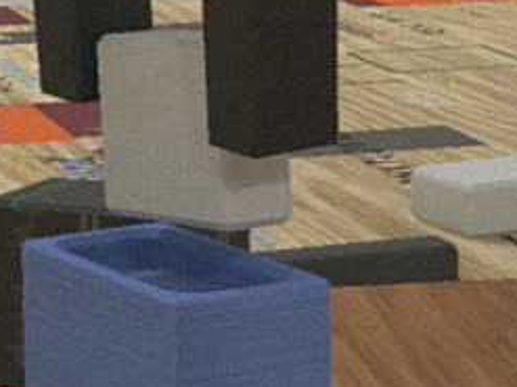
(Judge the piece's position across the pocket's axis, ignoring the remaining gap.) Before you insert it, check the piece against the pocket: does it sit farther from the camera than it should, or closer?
Farther
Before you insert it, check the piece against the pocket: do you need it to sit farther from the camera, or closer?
Closer
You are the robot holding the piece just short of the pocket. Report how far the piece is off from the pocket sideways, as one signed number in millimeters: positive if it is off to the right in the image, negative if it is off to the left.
+3.1 mm
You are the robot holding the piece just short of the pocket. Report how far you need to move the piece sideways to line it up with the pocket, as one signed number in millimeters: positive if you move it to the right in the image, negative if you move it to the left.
-3.1 mm
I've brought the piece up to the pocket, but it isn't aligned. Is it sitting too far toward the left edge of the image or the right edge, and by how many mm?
The right edge, 3.1 mm
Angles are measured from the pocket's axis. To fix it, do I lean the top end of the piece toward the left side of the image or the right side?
Right side
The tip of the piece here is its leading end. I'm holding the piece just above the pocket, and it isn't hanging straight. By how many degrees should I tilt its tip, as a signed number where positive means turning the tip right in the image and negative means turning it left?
-2.2°
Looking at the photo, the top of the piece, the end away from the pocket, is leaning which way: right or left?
left
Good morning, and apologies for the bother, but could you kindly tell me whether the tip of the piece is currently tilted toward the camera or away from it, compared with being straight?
Toward
